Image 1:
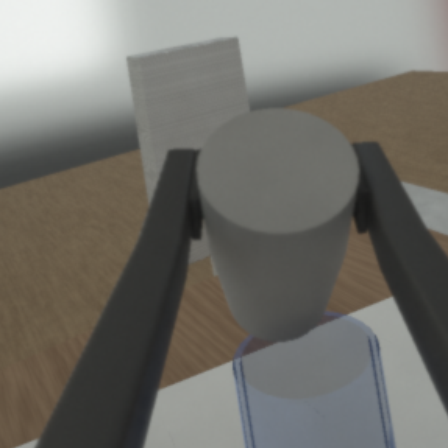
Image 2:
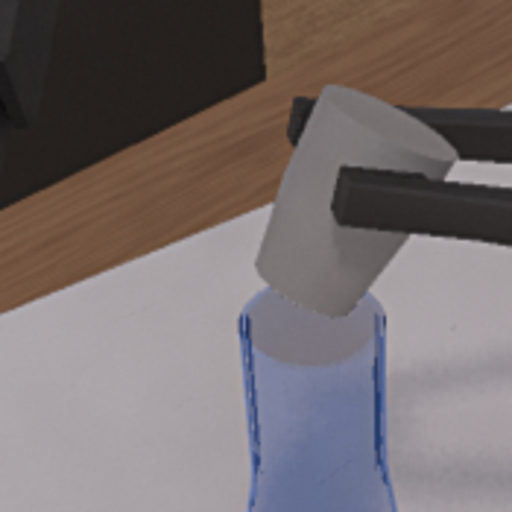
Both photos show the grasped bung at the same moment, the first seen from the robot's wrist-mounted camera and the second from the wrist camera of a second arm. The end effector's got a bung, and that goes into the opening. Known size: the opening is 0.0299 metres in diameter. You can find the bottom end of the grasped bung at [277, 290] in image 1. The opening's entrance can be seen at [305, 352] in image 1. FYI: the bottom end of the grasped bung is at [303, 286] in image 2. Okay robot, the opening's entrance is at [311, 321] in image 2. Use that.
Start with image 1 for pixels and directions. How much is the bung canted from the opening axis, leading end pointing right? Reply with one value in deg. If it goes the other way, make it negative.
-6
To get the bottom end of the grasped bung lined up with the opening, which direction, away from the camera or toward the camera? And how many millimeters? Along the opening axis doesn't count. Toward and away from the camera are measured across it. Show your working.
Image 1: leading end at [277, 290], opening at [305, 352]
Image 2: leading end at [303, 286], opening at [311, 321]
Let g be the gap along the axis, d the offset away from image 1's camera, and s the offset to the right in image 1
s ≈ -4.1 mm
In image 1 it looks 12.7 mm out along the axis: 0.86 g + 0.52 d + 0.01 s = 12.7
In image 2 it looks -1.4 mm across the axis (right is positive): -0.98 d - 0.22 s = -1.4
Solving: g = 13.4 mm, d = 2.3 mm
Answer: 2.3 mm toward
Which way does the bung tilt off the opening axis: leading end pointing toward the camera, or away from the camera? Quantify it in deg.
32° away
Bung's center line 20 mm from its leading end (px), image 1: [277, 233]
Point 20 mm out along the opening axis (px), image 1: [291, 263]
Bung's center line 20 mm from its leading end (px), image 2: [345, 207]
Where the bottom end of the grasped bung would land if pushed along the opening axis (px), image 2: [306, 334]
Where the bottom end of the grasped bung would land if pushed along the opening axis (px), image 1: [286, 349]
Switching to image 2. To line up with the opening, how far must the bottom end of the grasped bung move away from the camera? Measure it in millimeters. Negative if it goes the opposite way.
+4.5
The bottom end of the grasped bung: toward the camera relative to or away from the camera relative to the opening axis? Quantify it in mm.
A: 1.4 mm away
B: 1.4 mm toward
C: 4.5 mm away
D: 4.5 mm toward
D
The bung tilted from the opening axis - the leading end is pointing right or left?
Left
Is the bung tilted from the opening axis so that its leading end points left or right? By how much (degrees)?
29° left
